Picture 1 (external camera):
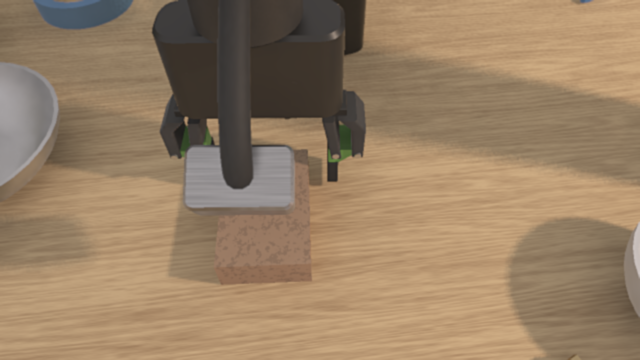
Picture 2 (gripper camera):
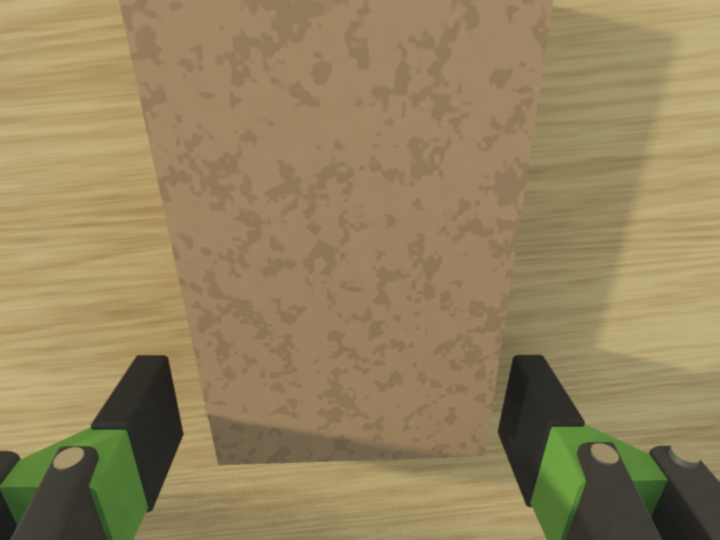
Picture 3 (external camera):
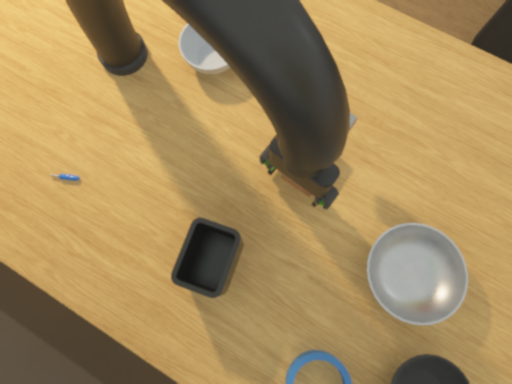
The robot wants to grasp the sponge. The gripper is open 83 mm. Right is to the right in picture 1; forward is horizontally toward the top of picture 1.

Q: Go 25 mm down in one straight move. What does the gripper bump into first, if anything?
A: The table
